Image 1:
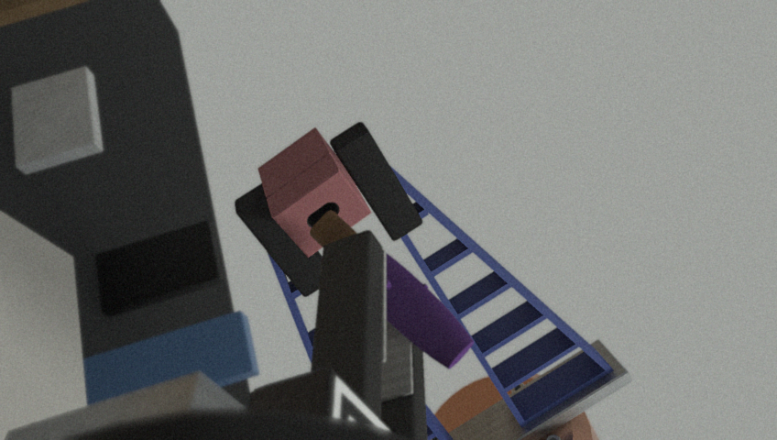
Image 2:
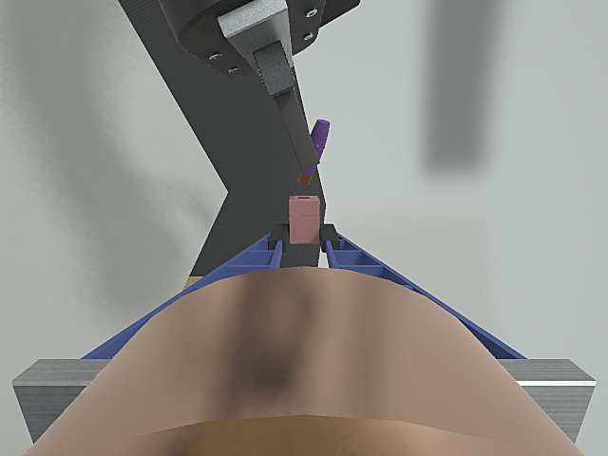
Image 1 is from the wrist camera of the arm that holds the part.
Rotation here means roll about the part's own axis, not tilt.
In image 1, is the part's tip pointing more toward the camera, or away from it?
away
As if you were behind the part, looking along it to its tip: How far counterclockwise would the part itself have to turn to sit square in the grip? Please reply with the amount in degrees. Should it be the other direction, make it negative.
-8
